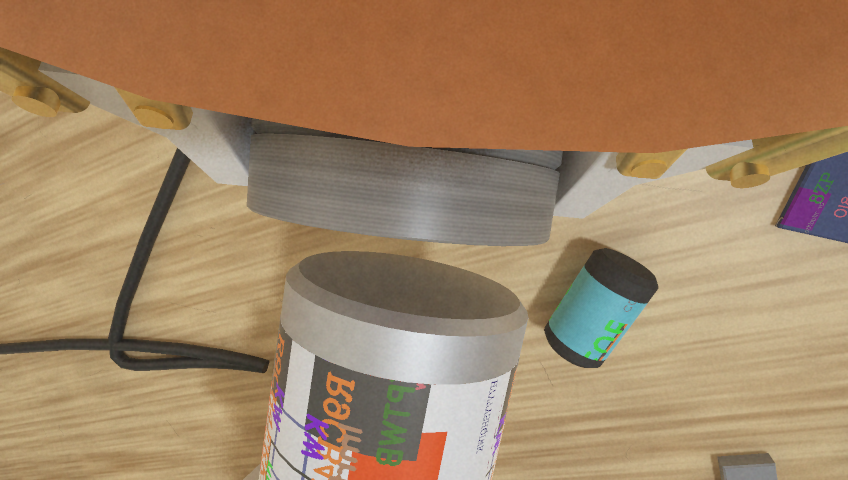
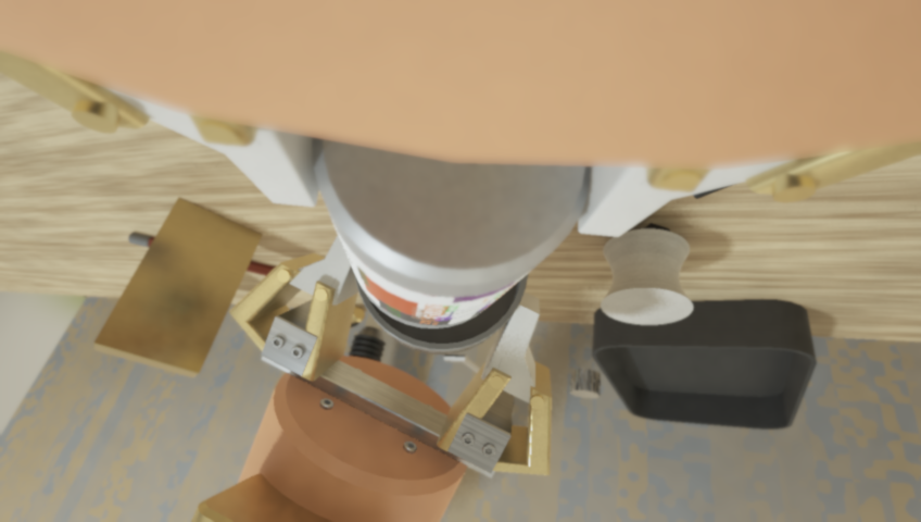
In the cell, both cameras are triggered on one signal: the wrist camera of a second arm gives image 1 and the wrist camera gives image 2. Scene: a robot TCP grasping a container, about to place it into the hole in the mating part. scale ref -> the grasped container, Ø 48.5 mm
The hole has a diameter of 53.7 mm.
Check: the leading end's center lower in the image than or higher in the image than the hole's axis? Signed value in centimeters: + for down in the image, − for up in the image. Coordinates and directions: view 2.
-0.07

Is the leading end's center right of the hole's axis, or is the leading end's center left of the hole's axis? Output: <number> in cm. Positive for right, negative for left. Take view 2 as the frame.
-0.33

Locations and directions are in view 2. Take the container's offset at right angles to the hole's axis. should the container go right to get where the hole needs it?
yes

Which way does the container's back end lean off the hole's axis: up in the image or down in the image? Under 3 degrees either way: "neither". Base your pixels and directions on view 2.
neither

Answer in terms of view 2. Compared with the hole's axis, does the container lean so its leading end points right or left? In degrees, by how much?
4 degrees left
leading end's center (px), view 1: (411, 278)
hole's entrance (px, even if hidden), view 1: (401, 220)
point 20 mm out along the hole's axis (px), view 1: (391, 315)
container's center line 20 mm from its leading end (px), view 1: (394, 368)
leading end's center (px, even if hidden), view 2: (432, 250)
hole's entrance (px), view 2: (442, 261)
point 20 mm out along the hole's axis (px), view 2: (443, 244)
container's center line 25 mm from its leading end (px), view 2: (439, 223)
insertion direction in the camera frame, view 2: [-0.06, 0.25, 0.97]
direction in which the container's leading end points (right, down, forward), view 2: [-0.13, 0.25, 0.96]
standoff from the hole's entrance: 1.15 cm
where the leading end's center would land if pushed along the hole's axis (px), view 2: (432, 259)
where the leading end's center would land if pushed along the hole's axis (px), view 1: (417, 222)

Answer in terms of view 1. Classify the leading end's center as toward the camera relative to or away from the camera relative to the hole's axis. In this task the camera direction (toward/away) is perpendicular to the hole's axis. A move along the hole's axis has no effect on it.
toward

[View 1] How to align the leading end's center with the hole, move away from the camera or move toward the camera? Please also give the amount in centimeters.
0.08 cm away

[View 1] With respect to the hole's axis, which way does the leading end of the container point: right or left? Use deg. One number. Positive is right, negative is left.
4

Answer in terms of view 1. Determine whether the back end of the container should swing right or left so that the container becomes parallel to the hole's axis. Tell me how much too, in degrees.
4 degrees right

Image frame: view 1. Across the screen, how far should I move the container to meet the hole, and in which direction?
3.3 mm to the left

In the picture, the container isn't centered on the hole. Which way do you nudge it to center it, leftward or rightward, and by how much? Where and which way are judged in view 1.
Leftward, 3.3 mm
